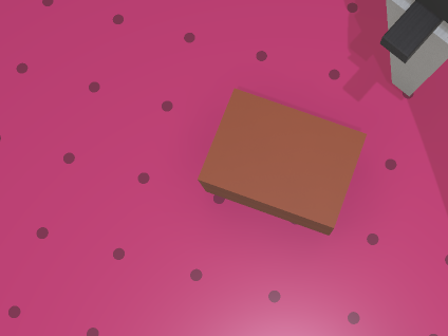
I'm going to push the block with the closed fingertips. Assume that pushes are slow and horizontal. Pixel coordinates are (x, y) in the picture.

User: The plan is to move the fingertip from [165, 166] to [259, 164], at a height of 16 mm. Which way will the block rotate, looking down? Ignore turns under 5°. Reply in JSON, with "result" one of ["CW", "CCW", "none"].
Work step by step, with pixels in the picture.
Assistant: In the picture, it goes mostly right.
The center of mass is at [283, 164].
The push's line passes through the center of mass.
Pushing right, through the center of mass, slides it with almost no turn.
Answer: {"result": "none"}
